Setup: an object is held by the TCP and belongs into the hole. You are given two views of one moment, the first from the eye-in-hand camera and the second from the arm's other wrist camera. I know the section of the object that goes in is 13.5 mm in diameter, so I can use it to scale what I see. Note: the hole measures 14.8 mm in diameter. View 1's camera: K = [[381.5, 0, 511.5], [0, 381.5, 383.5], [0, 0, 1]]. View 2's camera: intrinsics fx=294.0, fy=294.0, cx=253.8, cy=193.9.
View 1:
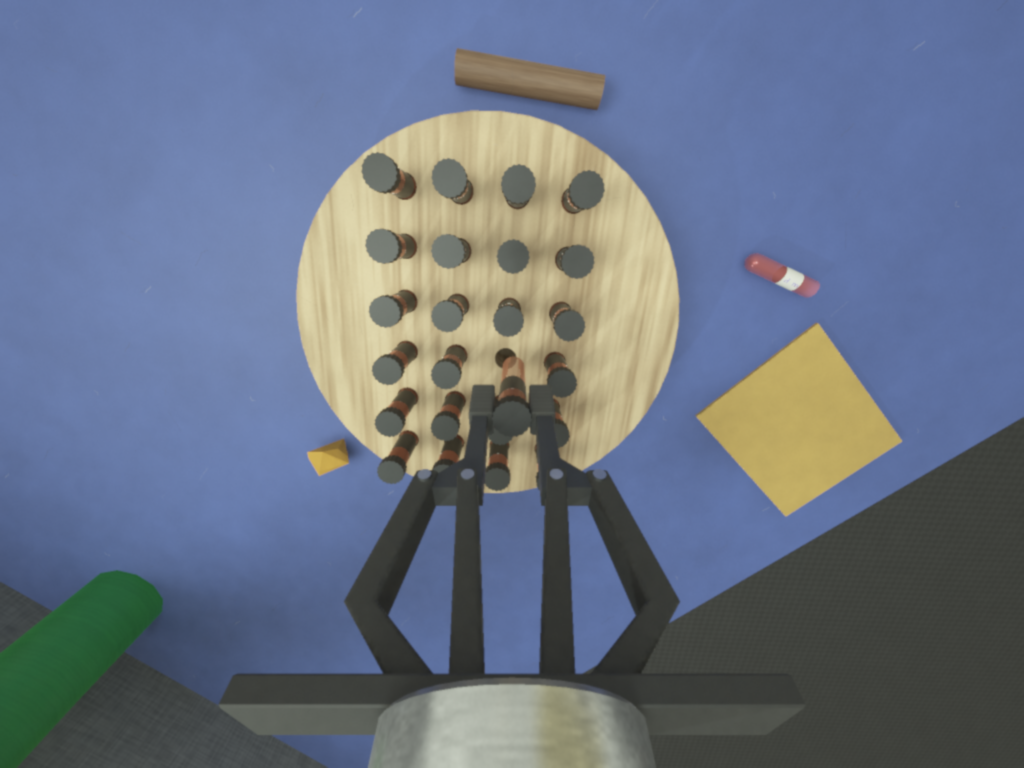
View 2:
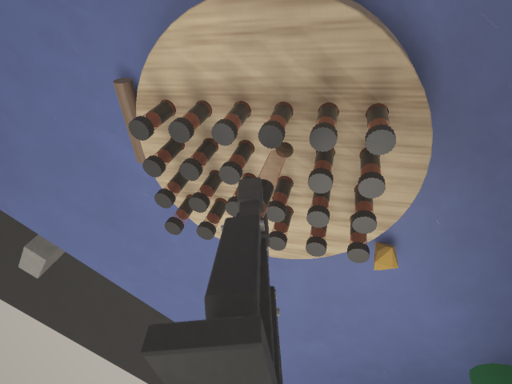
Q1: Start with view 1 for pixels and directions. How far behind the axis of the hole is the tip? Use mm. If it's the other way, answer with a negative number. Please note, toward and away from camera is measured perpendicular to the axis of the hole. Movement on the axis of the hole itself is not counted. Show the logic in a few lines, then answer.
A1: View 1: tip at [513, 366], hole at [505, 358]
View 2: tip at [277, 157], hole at [284, 149]
Let g be the gap along the axis, d the offset away from view 1's camera, and s the offset to the right in view 1
s ≈ 5.3 mm
In view 1 it looks 4.6 mm out along the axis: 0.28 g + 0.96 d - 0.04 s = 4.6
In view 2 it looks 7.3 mm out along the axis: 0.51 g - 0.33 d - 0.79 s = 7.3
Solving: g = 21.7 mm, d = -1.3 mm
Final answer: -1.3
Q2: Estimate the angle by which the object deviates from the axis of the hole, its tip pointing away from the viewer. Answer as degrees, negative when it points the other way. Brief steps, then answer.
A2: If it were straight, the object would be seen about 17° from end-on
It's seen about 17° from end-on
Its tail end leans 17 - 17 = 0°
Final answer: 0
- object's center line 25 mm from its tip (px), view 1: [513, 379]
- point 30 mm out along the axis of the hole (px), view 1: [504, 372]
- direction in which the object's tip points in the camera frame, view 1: [0.01, -0.33, 0.94]
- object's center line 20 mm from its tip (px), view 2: [270, 172]
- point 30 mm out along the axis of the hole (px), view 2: [276, 169]
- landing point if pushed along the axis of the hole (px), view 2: [282, 144]
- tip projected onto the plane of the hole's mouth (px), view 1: [513, 357]
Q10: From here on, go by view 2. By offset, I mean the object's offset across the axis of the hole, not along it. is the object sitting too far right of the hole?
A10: no
